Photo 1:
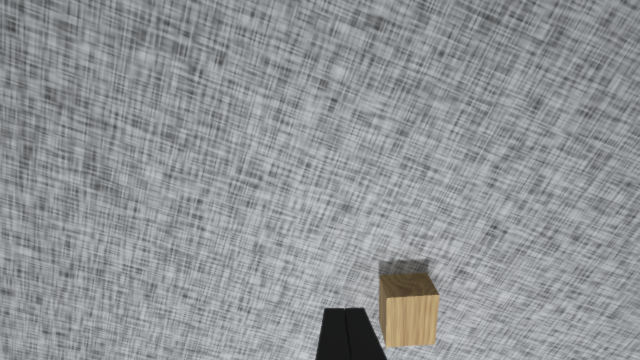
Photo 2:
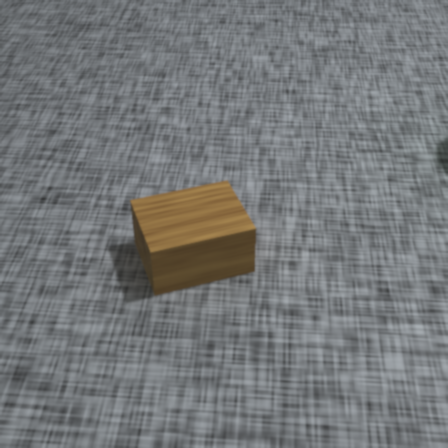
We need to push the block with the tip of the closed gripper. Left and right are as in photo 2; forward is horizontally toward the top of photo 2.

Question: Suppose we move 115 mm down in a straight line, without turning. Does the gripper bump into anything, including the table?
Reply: No.
